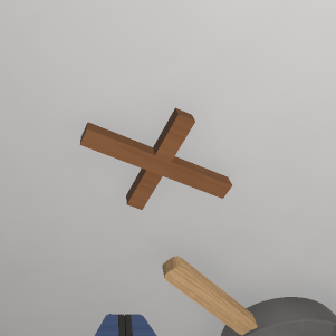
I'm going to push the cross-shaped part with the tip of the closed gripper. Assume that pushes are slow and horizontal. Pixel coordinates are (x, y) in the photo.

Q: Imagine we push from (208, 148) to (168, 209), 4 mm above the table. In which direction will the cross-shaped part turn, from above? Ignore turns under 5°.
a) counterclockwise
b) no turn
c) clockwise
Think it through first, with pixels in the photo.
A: In the photo, it goes mostly down.
The center of mass is at (157, 161).
The push's line passes right of the center of mass.
Pushing down, right of the center of mass, turns it clockwise.
Answer: c
